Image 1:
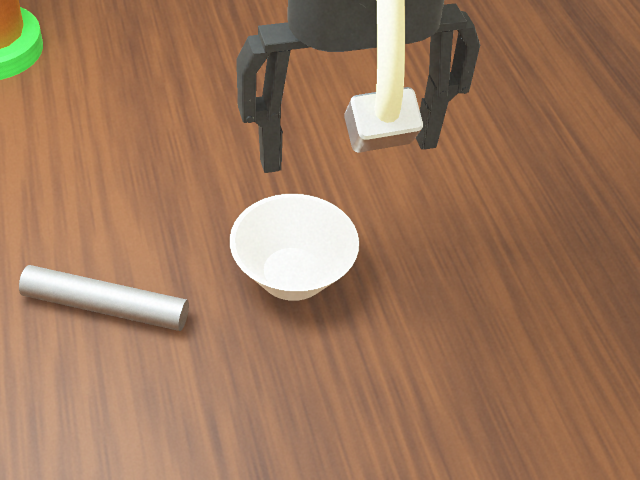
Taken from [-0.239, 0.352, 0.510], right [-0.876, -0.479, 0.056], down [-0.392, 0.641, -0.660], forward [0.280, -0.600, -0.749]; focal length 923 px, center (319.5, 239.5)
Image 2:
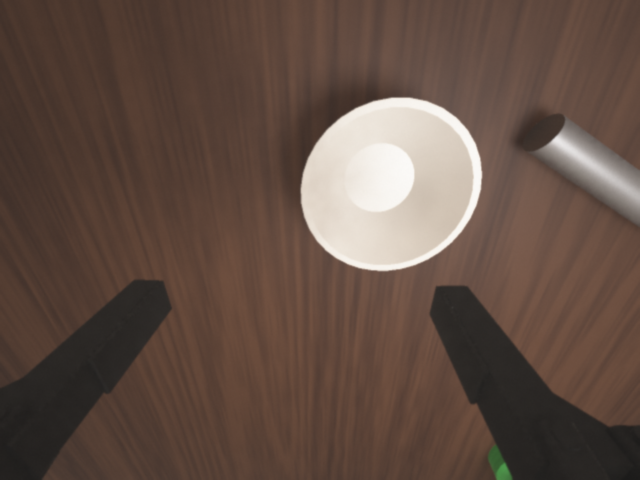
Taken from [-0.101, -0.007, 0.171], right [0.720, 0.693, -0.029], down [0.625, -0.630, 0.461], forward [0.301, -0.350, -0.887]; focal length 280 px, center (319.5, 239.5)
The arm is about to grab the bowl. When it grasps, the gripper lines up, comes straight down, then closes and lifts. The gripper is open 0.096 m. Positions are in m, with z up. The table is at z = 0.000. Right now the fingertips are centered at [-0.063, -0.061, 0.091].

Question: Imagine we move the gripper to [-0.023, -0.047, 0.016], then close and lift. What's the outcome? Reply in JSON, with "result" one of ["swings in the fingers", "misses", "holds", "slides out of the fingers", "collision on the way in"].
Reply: {"result": "slides out of the fingers"}

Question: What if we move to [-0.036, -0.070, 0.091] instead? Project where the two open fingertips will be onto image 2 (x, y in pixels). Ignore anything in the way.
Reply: [213, 344] and [451, 350]

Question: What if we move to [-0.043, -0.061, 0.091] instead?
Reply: [213, 323] and [463, 328]

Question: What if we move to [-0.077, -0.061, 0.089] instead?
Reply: [135, 268] and [405, 272]

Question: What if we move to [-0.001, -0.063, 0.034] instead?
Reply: [300, 294] and [457, 297]

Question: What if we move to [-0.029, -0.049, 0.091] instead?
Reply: [259, 326] and [510, 332]

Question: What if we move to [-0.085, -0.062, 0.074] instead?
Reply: [136, 237] and [380, 241]

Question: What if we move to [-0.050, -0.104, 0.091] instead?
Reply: [142, 367] and [364, 372]

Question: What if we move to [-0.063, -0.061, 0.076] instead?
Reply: [186, 271] and [420, 276]
